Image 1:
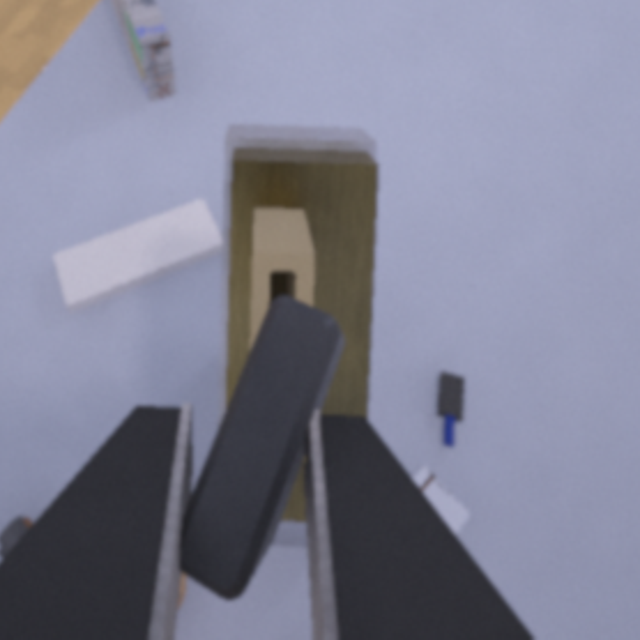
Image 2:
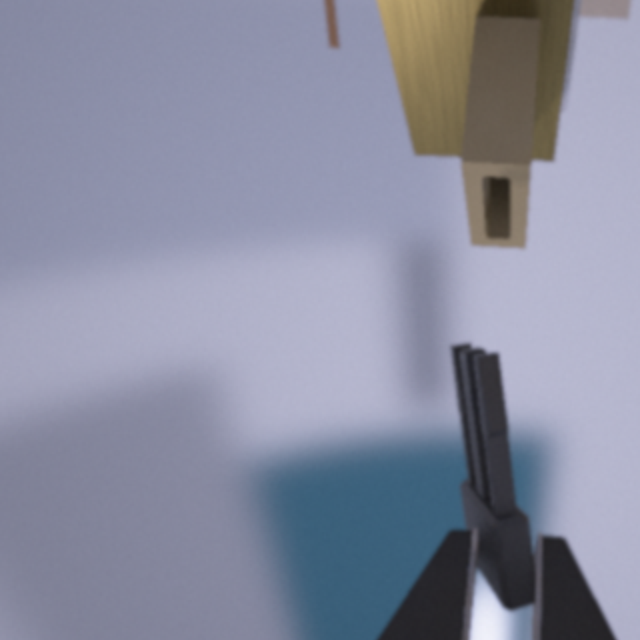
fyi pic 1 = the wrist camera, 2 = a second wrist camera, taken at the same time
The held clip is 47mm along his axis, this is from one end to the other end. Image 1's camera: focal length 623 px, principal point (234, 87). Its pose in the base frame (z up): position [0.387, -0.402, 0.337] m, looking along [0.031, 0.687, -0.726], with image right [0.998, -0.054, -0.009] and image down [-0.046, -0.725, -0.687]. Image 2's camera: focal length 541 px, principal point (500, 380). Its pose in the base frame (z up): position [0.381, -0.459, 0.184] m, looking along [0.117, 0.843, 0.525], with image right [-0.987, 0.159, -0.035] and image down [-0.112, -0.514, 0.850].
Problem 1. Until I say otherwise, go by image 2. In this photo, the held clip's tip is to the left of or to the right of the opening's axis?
left
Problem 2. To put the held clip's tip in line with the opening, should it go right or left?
right
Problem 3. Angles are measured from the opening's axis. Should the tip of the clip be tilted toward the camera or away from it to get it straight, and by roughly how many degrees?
Away from the camera, 28°
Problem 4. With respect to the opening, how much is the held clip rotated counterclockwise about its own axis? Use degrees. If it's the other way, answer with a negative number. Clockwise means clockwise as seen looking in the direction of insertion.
-20
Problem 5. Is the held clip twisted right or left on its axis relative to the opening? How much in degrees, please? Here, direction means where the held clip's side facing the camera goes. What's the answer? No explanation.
right, 20°
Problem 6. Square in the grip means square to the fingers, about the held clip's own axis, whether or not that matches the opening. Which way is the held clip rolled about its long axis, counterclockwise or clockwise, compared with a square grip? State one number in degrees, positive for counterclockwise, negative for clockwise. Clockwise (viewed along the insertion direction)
-22
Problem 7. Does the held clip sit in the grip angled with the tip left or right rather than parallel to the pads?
left
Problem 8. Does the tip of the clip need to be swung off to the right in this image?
Yes.
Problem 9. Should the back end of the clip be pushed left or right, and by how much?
Left, 11°
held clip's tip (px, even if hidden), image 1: (304, 410)
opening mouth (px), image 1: (281, 321)
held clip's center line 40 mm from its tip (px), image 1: (268, 430)
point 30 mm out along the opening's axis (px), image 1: (288, 409)
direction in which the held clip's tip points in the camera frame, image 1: [0.19, 0.41, 0.89]
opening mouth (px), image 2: (497, 210)
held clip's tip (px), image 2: (472, 348)
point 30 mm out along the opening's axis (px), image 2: (486, 352)
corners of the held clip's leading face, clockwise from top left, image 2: (449, 345), (469, 342), (499, 352), (476, 356)
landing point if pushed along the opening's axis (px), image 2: (484, 209)
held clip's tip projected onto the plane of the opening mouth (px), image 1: (294, 323)
